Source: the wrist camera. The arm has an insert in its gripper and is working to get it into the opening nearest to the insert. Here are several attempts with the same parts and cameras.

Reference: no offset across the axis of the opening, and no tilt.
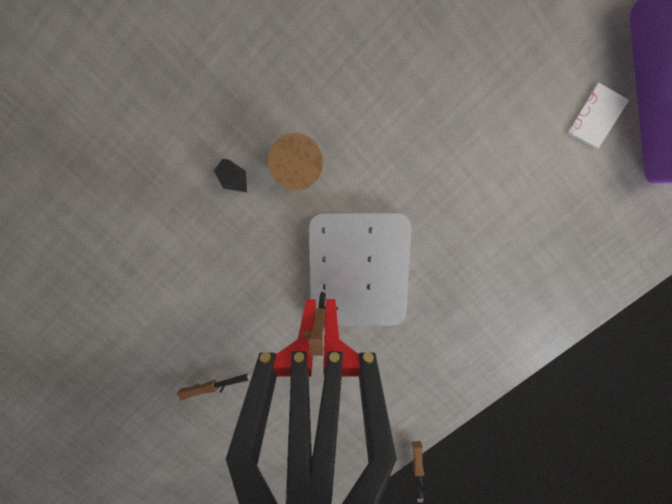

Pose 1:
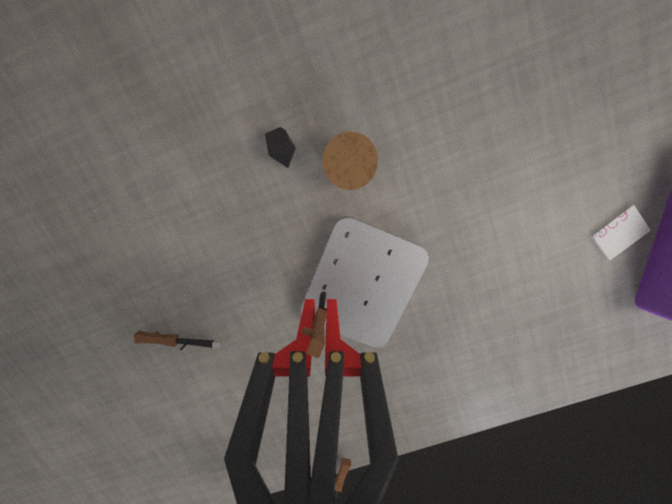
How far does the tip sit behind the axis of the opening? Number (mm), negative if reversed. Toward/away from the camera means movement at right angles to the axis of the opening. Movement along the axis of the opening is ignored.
0

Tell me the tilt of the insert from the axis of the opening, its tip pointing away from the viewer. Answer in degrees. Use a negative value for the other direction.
0
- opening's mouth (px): [324, 287]
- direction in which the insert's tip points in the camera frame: [0.00, -0.23, 0.97]
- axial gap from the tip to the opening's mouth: 9 mm

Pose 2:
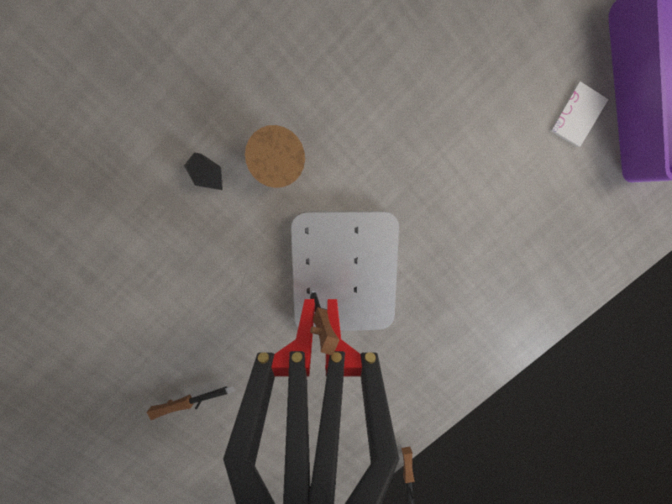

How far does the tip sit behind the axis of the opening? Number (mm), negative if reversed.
1

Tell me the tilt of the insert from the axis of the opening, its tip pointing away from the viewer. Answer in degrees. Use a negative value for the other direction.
1
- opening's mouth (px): [308, 290]
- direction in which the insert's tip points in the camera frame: [-0.21, -0.20, 0.96]
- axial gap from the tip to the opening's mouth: 1 mm

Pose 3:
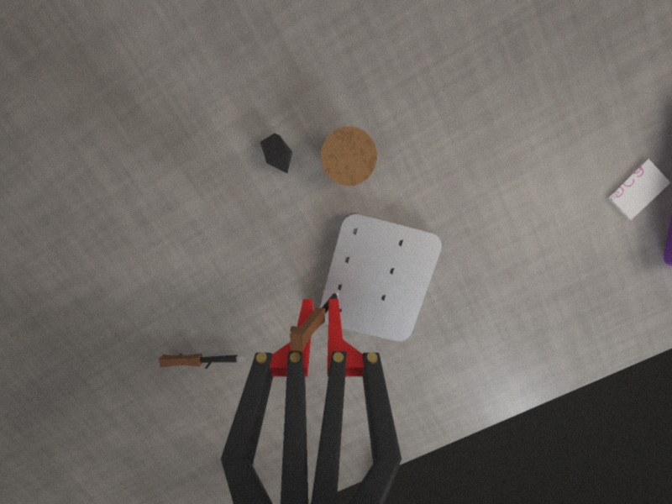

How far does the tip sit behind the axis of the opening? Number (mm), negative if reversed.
2

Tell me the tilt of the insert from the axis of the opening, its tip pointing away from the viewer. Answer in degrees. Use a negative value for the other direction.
3
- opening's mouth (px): [339, 287]
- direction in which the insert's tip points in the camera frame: [0.28, -0.17, 0.94]
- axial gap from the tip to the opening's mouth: 9 mm

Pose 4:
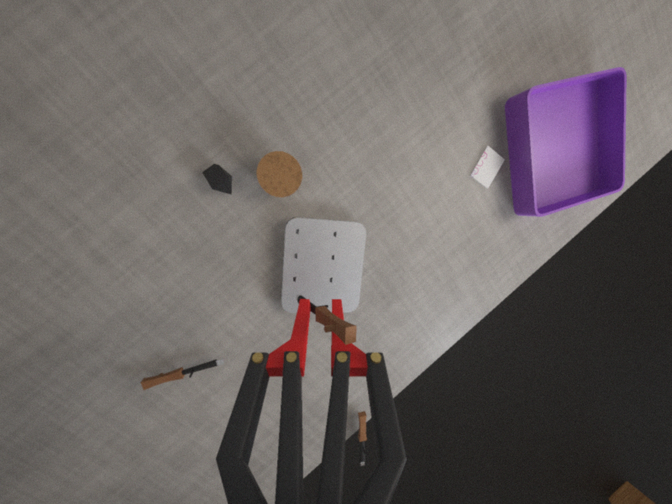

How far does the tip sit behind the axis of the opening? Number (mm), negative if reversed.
-2
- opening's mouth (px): [294, 279]
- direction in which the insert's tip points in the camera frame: [-0.51, -0.11, 0.85]

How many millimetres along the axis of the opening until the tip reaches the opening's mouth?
Can't tell exactly at this size: roughly 31 to 54 mm. A closer look would settle it.

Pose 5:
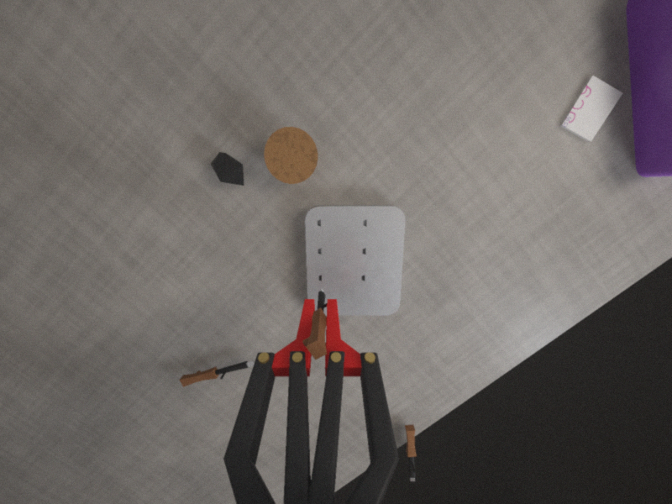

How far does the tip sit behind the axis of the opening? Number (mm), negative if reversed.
3

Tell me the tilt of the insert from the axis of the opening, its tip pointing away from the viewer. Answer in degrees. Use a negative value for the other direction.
0
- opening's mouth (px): [320, 278]
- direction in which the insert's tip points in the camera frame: [-0.01, -0.25, 0.97]
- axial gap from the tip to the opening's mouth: 17 mm

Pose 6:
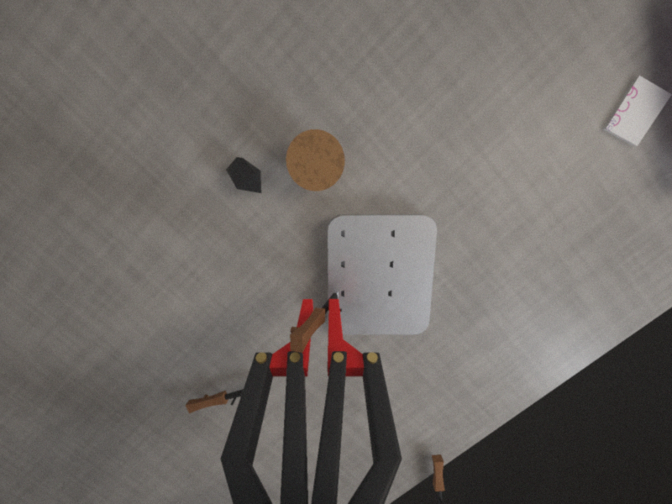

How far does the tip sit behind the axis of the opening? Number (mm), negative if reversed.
0

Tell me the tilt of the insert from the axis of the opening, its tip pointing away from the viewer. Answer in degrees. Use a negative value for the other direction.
2
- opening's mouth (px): [342, 293]
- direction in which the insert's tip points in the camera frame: [0.28, -0.18, 0.94]
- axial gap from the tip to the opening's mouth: 1 mm

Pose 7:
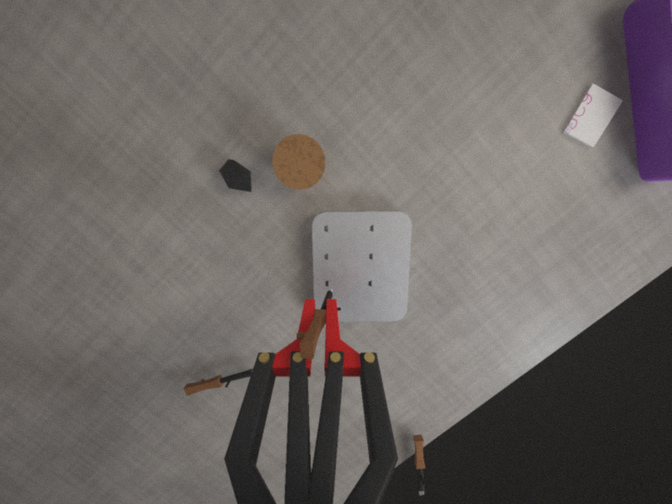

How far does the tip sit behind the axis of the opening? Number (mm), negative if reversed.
-1

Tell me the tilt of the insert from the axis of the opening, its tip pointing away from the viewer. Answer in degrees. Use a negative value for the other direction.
-3
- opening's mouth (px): [326, 283]
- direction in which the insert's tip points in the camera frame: [0.15, -0.26, 0.95]
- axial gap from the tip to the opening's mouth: 16 mm
